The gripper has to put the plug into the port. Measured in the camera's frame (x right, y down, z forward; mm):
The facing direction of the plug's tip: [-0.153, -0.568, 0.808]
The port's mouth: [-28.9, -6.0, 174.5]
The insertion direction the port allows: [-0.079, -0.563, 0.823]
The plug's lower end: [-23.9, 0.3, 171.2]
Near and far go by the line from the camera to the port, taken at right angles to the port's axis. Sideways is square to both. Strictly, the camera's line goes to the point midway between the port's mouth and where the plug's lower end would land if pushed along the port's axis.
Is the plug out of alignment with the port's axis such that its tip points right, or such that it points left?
left

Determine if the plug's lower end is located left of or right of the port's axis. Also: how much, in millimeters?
5 mm right

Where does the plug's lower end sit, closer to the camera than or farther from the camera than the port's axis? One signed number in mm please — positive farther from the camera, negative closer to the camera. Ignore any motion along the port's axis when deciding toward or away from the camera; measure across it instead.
+3
